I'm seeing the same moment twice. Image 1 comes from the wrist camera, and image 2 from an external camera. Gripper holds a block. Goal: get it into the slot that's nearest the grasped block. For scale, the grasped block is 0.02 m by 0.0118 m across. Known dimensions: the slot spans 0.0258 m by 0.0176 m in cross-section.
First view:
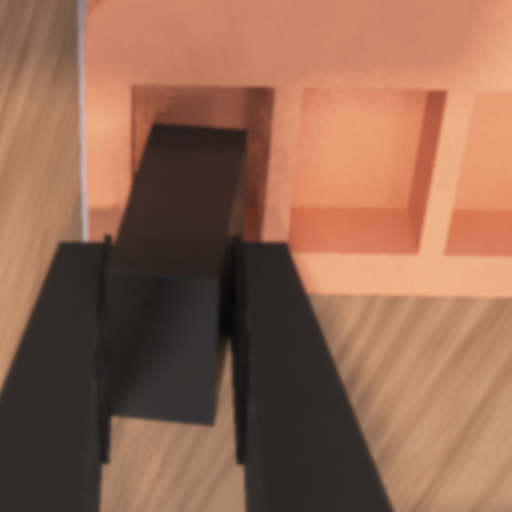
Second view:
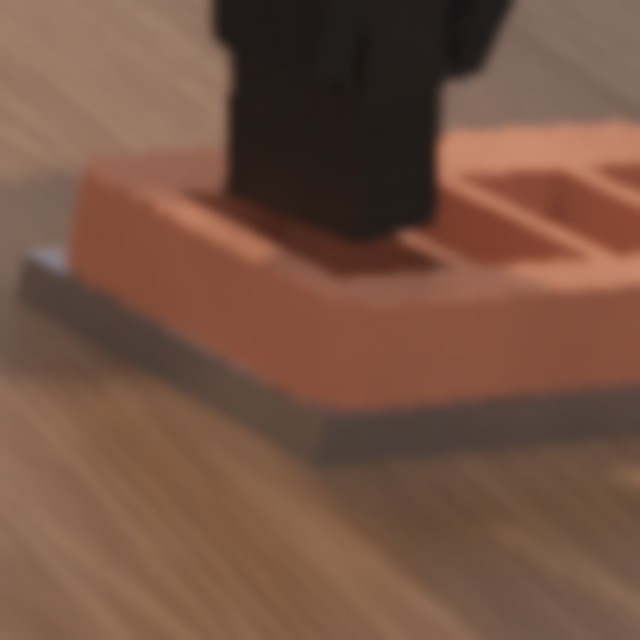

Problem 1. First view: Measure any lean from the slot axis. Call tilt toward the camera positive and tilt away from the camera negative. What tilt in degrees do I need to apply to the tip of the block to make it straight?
+5°
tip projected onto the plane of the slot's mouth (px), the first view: (198, 181)
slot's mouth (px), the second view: (315, 230)
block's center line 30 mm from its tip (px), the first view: (164, 340)
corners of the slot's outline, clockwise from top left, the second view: (175, 193), (293, 185), (458, 269), (338, 278)

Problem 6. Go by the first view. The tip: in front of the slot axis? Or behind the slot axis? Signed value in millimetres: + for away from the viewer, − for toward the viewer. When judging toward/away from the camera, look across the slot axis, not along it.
1.4

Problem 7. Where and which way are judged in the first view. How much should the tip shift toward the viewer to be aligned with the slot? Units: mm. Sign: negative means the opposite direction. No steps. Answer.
1.4
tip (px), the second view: (329, 209)
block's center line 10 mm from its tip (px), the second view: (333, 121)
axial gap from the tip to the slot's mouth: 3.0 mm
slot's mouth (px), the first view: (199, 172)
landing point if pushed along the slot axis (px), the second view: (323, 235)

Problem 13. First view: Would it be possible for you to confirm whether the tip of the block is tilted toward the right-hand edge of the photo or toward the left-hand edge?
It is tilted toward the right-hand edge.

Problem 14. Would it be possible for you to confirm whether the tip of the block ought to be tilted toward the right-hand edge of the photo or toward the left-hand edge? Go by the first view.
It ought to be tilted toward the left-hand edge.
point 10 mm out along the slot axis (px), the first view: (200, 220)
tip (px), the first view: (198, 195)

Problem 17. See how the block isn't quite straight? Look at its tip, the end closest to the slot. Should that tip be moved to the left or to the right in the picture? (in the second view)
Left
